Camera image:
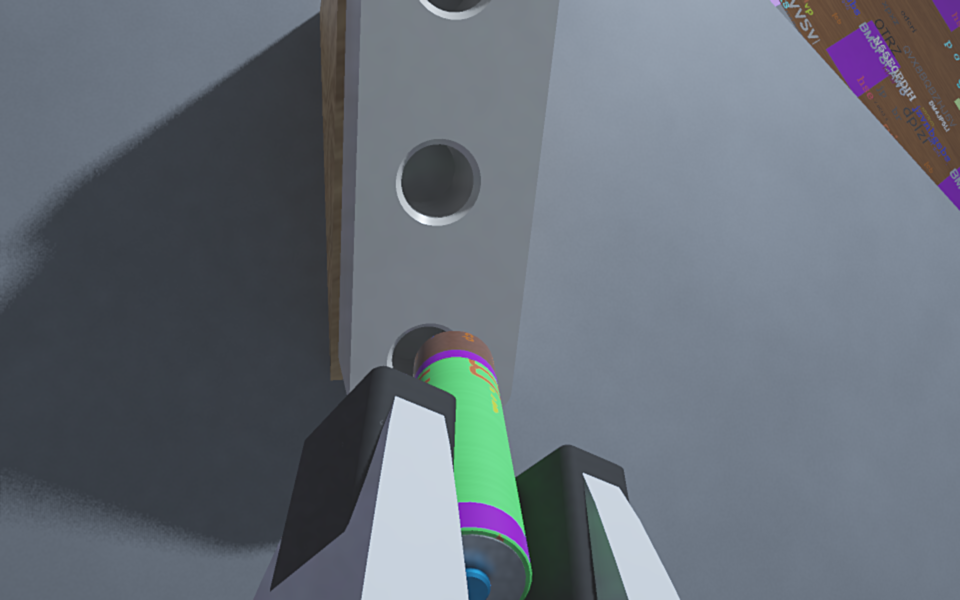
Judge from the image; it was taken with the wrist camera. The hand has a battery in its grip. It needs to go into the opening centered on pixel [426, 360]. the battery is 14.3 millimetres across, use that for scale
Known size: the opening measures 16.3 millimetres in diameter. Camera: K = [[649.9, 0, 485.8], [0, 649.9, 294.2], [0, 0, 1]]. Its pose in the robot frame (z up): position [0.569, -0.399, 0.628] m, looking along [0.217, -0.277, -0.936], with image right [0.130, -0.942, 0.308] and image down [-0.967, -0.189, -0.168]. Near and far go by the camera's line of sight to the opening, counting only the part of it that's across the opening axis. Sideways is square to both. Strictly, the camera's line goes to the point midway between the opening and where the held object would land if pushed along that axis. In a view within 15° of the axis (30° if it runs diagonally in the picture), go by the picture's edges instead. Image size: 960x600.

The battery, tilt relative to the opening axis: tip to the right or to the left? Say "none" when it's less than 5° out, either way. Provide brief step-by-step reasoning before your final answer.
Tip at [453, 366]
30 mm back along its center line: [460, 468]
If it were straight, that would be at [509, 462]
The difference has a component of 46.8 px to the left
At about 7.34 px/mm, that's 46.8 / 7.34 = 6.4 mm
Its back end leans asin(6.4 / 30) = 12° that way, so its tip points to the right
Final answer: right
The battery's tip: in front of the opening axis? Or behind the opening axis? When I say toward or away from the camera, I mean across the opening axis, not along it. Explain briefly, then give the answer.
Tip at [453, 366], opening at [426, 360]
Gap along the axis ≈ 35.4 mm
Pushed straight in, it lands at [414, 297]
Its miss has a component of 61.3 px toward the viewer
Scale that way ≈ 3.84 px/mm
Offset = 61.3 / 3.84 = 16.0 mm
Final answer: in front
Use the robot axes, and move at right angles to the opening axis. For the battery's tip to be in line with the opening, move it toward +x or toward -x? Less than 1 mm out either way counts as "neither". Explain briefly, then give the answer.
Move to the right ≈ -4.3 mm, along [0.59, -0.77, 0.24]
Move away from the viewer ≈ 15.9 mm, along [-0.64, -0.63, -0.44]
x: -4.3 × 0.59 + 15.9 × -0.64 = -12.7 mm
Final answer: -x
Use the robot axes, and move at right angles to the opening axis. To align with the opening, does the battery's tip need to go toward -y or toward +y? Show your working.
Move to the right ≈ -4.3 mm, along [0.59, -0.77, 0.24]
Move away from the viewer ≈ 15.9 mm, along [-0.64, -0.63, -0.44]
y: -4.3 × -0.77 + 15.9 × -0.63 = -6.7 mm
Final answer: -y
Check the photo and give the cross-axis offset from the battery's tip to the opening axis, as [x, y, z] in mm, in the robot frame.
[-12.8, -6.8, -8.0]
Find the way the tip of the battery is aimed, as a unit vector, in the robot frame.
[0.55, -0.12, -0.83]
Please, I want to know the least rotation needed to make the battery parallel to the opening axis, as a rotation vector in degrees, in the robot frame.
[11, 4, 7]
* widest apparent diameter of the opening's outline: 69 px
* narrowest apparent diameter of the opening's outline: 59 px
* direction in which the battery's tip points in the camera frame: [-0.07, -0.37, 0.93]
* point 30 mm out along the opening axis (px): [459, 426]
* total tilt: 13°
